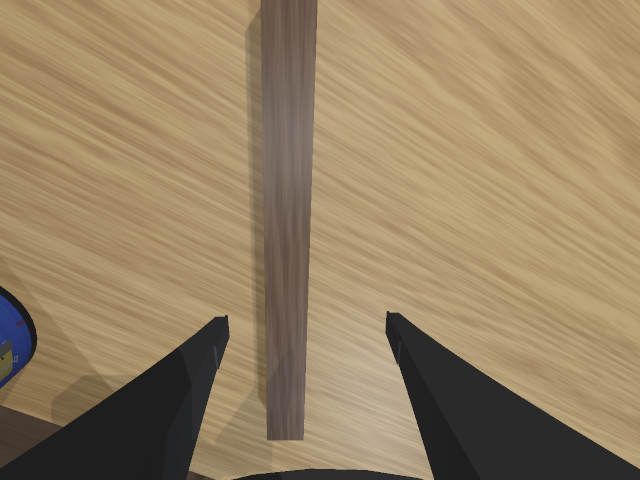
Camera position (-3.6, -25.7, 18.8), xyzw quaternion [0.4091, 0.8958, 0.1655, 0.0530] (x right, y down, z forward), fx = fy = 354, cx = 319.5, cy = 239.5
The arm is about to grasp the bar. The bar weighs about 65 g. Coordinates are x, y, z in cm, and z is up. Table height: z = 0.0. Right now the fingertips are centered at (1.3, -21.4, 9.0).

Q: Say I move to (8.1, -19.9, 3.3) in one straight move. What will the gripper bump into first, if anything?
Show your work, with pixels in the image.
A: Path of the gripper's tip: (307, 323) to (245, 365)
Height above the table: 9.0 cm to 3.3 cm
Nothing is in the way.
Answer: Nothing
